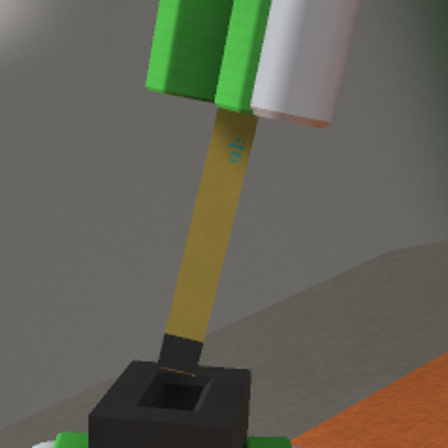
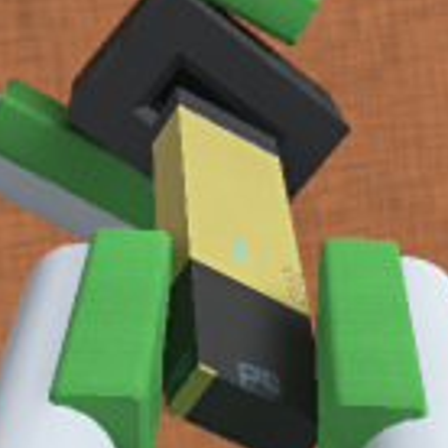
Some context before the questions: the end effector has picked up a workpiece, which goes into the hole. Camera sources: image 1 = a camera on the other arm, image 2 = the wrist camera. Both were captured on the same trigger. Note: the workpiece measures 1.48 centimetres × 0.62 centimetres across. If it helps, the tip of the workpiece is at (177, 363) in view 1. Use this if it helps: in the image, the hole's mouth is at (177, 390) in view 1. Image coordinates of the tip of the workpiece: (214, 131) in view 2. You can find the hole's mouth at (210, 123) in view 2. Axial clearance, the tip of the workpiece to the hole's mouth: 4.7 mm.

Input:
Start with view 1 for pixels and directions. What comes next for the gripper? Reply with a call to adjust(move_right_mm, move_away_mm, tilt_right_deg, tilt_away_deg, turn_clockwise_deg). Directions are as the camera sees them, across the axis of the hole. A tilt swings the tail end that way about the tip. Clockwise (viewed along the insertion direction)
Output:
adjust(0.2, 0.0, -11, -6, 8)
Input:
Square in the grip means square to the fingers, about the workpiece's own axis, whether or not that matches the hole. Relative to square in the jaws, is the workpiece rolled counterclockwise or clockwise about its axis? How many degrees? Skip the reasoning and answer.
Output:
Clockwise, 30°
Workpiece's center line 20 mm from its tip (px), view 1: (205, 244)
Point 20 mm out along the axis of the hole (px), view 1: (181, 271)
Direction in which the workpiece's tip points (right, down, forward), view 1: [-0.23, 0.95, 0.19]
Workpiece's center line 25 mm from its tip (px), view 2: (225, 229)
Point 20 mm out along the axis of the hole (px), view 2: (220, 163)
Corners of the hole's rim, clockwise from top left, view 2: (181, 66), (273, 138), (239, 179), (147, 108)
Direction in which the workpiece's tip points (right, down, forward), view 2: [-0.09, -0.46, 0.88]
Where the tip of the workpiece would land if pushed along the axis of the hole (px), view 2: (211, 122)
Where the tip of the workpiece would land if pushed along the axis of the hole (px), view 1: (176, 390)
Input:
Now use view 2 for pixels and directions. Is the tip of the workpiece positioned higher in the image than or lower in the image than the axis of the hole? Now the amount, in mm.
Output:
Higher, 0.1 mm
